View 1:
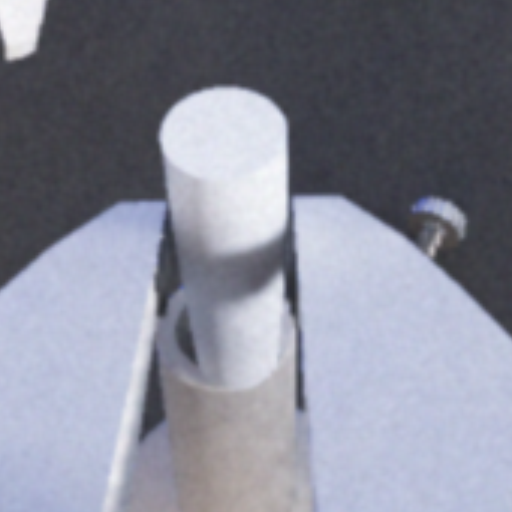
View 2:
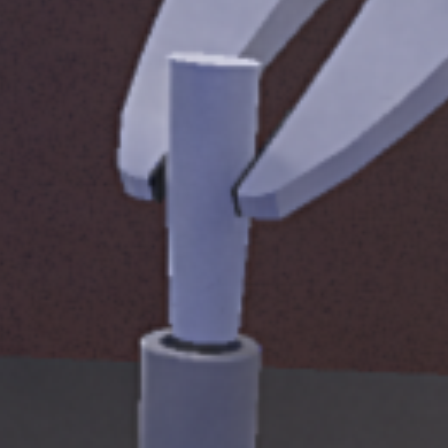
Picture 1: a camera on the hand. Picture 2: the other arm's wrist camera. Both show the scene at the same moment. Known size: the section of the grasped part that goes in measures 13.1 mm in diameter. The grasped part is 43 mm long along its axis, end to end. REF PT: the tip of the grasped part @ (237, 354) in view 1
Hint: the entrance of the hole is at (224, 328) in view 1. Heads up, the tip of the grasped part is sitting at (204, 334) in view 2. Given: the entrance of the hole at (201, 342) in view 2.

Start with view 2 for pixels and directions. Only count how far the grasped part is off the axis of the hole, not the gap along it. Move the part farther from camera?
No
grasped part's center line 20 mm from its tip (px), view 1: (231, 260)
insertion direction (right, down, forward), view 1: [0.02, 0.75, 0.66]
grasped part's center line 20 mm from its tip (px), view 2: (208, 210)
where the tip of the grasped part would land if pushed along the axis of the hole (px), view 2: (204, 335)
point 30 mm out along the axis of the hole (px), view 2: (208, 151)
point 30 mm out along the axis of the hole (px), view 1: (214, 182)

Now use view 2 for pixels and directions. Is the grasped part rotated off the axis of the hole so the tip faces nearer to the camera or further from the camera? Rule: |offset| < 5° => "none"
none

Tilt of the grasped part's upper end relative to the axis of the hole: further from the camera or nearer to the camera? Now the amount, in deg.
0°

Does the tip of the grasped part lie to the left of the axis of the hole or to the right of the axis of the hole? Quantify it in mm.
0.5 mm right
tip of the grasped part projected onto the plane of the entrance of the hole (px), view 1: (237, 355)
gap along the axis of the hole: 0.2 mm
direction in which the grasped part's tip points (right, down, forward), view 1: [0.02, 0.75, 0.66]
